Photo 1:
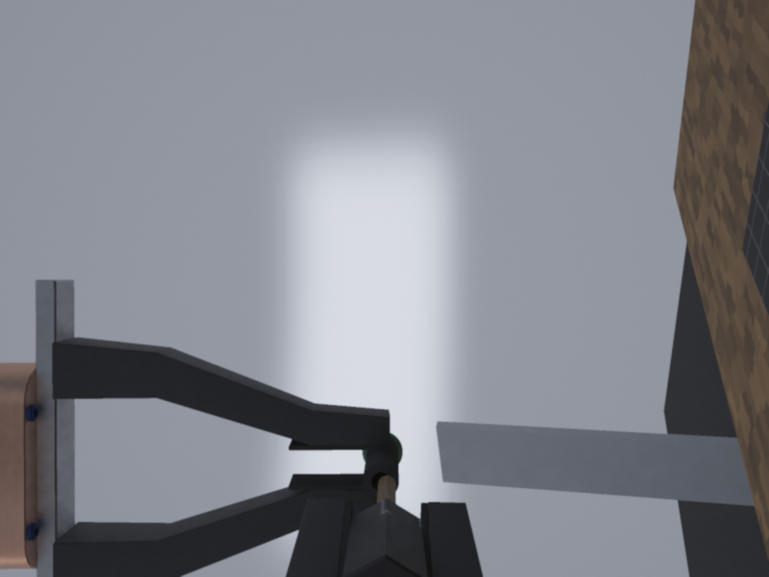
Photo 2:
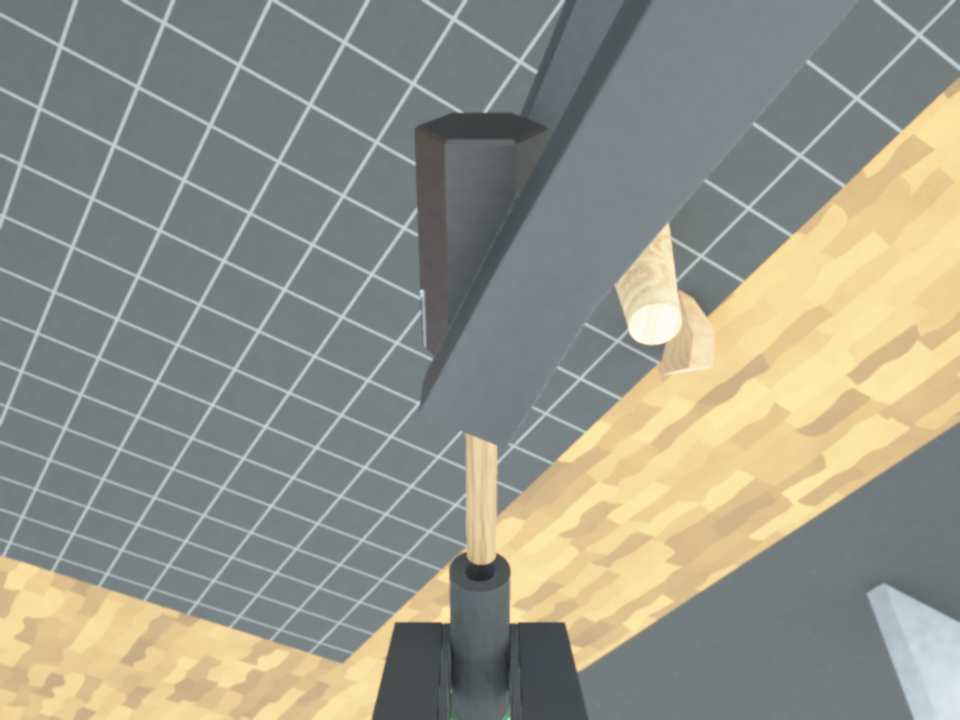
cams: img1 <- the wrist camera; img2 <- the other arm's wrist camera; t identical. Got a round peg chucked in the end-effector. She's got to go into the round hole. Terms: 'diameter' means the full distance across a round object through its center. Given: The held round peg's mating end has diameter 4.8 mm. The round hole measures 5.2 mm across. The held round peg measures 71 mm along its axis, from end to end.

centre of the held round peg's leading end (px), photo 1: [387, 484]
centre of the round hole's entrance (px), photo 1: [380, 481]
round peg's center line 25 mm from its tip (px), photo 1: [386, 515]
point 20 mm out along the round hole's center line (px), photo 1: [379, 505]
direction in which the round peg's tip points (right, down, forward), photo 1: [0.01, -0.02, 1.00]
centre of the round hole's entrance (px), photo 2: [479, 570]
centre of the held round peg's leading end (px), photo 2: [481, 554]
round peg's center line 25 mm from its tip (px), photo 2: [481, 427]
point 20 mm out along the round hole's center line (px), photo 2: [479, 470]
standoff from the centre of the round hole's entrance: 1.7 mm
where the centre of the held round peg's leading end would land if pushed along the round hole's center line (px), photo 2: [481, 562]
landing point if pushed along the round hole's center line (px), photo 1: [387, 482]
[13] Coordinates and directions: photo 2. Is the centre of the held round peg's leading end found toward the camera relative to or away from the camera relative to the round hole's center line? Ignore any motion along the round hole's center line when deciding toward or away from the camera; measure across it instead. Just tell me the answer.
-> away
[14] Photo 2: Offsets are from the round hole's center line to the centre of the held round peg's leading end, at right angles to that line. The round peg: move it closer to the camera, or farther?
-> Closer
